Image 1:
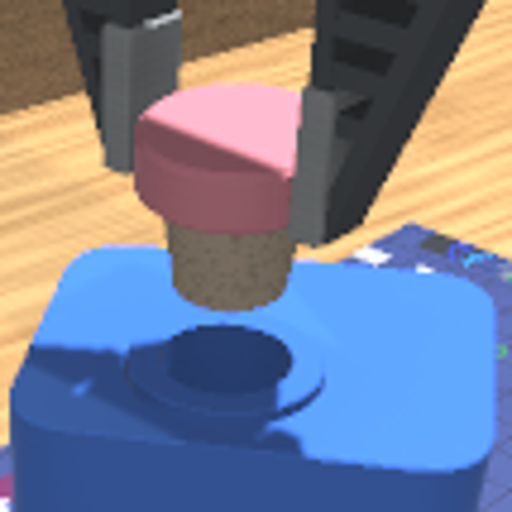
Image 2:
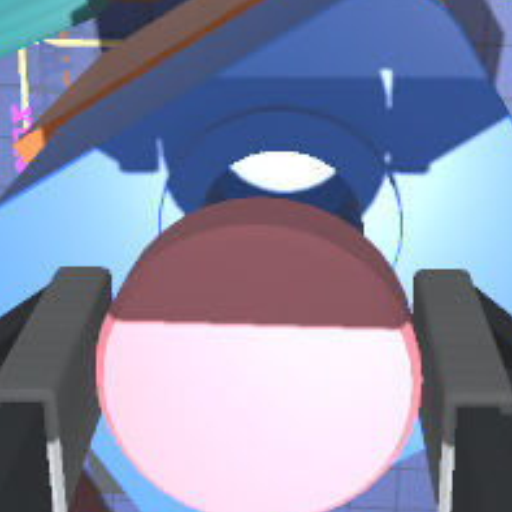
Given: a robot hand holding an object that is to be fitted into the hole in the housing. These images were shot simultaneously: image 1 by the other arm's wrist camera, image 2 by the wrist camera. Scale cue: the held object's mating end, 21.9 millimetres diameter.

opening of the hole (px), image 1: [225, 357]
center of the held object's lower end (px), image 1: [229, 281]
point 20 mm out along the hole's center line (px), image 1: [233, 246]
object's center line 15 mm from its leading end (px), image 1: [234, 194]
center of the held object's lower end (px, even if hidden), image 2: [273, 273]
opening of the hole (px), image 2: [280, 230]
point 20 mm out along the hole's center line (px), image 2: [275, 301]
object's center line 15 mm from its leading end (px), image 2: [264, 331]
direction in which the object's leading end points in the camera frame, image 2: [0.05, -0.23, 0.97]
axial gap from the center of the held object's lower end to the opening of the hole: 15 mm
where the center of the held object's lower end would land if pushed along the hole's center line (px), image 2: [277, 224]
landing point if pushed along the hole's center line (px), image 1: [224, 360]

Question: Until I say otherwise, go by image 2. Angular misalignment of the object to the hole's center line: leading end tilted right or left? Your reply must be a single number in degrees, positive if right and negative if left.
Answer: +2

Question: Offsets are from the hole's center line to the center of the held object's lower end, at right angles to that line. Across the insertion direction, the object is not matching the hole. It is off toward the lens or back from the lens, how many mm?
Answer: Toward the lens, 1 mm.

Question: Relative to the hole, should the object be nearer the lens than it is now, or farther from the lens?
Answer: Farther

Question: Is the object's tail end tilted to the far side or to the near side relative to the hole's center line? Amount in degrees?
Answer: near side, 3°

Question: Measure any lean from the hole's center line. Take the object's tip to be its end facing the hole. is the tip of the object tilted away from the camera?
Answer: yes

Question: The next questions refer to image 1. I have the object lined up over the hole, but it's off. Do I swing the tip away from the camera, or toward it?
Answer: Toward the camera.
